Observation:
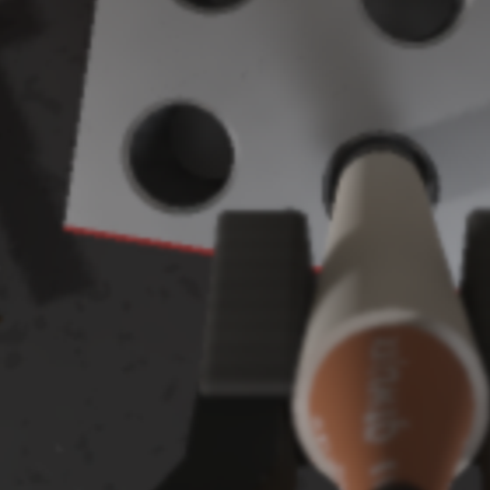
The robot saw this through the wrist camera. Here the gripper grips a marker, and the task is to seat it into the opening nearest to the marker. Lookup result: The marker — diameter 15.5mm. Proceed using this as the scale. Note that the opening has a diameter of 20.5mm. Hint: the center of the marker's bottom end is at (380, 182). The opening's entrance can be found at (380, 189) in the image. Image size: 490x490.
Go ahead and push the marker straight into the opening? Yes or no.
Yes. It's lined up and straight, so push it straight in.
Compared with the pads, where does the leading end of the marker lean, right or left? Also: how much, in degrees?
1° left
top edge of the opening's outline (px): (380, 137)
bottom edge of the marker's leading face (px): (380, 217)
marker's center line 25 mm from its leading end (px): (381, 204)
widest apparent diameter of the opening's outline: 105 px
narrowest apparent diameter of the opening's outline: 103 px
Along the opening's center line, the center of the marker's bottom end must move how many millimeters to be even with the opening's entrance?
Hard to tell when looking along the axis: about 0 to 18 mm. A side view would help.
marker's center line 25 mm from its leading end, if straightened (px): (380, 204)
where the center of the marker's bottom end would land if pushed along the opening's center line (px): (380, 181)
